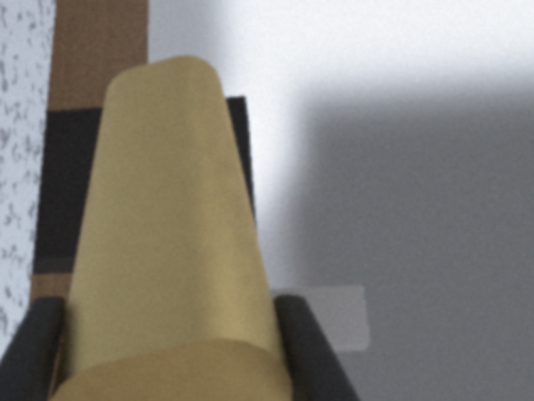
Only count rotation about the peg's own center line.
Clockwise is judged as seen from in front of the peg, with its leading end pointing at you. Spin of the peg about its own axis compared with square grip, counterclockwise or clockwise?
clockwise
